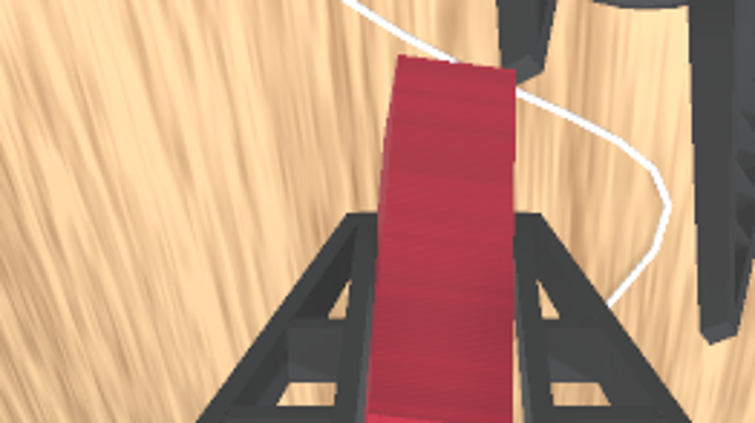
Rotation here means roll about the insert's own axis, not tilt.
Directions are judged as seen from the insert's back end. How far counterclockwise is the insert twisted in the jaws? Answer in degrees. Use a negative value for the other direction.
-8
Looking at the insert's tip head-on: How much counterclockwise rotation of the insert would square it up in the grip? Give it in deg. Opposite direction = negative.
-8
